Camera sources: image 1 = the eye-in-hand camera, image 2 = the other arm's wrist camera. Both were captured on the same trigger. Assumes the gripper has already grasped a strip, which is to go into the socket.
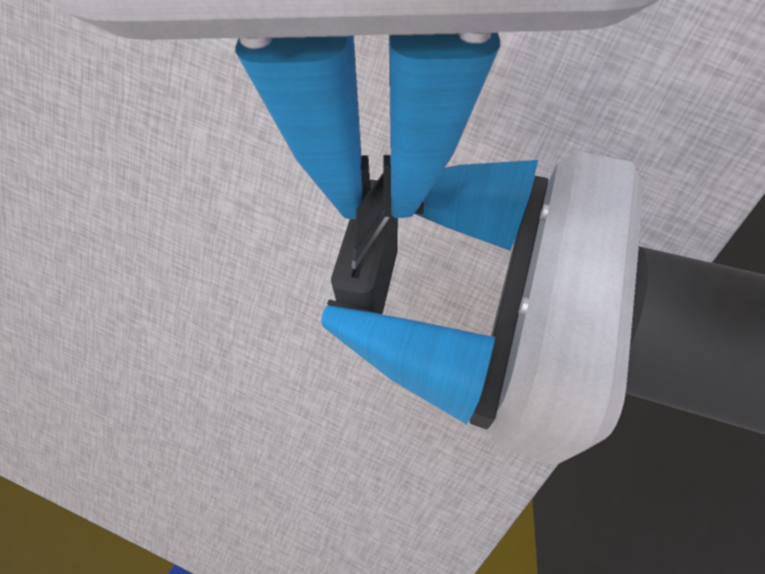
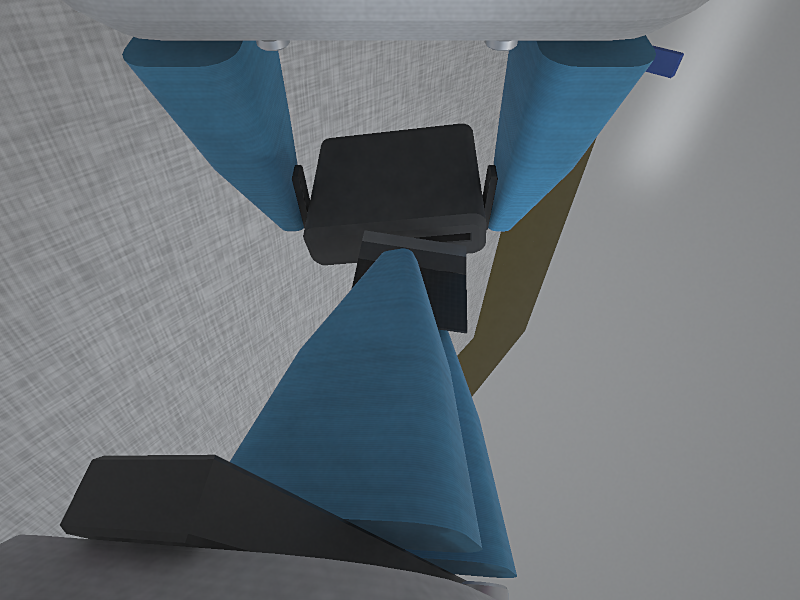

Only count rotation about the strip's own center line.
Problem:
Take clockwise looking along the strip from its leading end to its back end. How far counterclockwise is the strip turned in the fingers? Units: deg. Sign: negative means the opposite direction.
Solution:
27
